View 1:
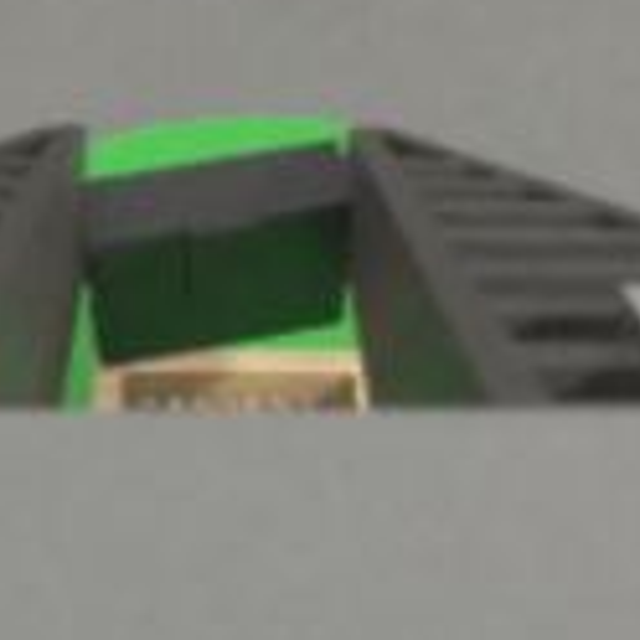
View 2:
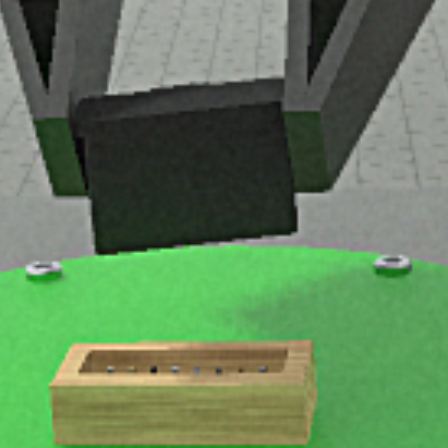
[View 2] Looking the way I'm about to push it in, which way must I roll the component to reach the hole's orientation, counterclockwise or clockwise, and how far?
Clockwise, 13°.
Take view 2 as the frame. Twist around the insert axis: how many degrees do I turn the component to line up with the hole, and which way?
13°, clockwise
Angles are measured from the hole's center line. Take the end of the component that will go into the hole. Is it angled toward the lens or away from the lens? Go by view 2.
Away from the lens
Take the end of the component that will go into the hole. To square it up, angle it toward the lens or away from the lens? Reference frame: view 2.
Toward the lens
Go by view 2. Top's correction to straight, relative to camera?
7° away from the camera.
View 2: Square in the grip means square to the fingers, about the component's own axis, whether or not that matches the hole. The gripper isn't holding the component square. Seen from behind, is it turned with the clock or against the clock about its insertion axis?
It's turned against the clock.
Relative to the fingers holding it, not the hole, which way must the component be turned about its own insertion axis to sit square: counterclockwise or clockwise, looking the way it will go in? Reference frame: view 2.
Clockwise
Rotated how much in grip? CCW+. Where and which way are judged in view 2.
+13°
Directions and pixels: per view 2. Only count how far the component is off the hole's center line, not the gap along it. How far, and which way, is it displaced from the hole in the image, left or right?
2.6 mm right
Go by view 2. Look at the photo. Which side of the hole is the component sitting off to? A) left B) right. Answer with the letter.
B
